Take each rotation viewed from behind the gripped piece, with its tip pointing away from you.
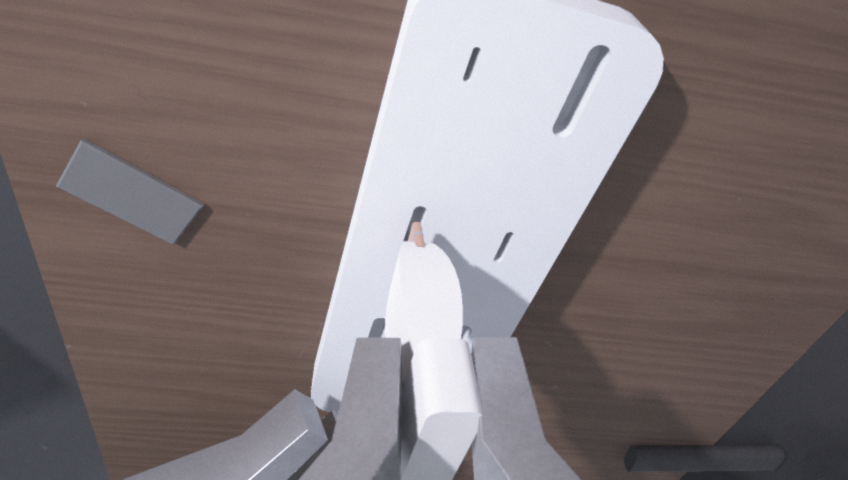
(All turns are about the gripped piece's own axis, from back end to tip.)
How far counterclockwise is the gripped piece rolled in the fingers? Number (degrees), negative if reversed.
-12
